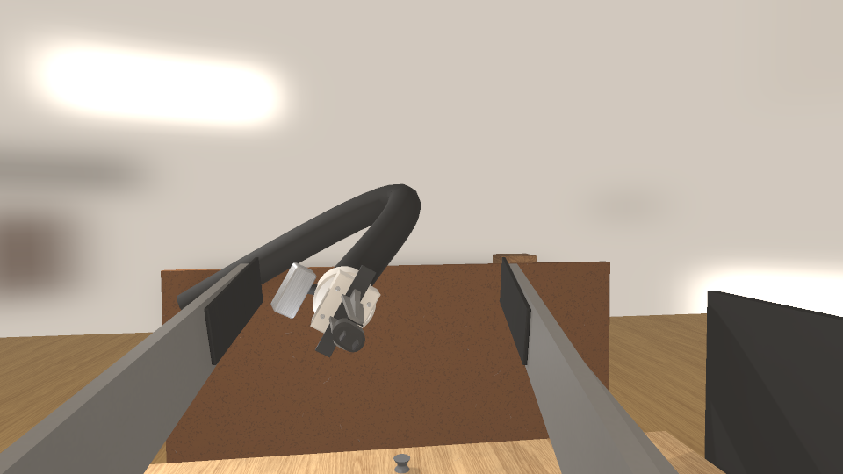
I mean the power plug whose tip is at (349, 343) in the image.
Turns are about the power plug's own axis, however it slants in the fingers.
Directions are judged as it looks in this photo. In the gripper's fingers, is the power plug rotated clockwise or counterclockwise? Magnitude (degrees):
7° clockwise
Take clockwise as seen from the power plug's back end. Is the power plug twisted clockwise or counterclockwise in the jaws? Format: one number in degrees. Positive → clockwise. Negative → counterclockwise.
-7
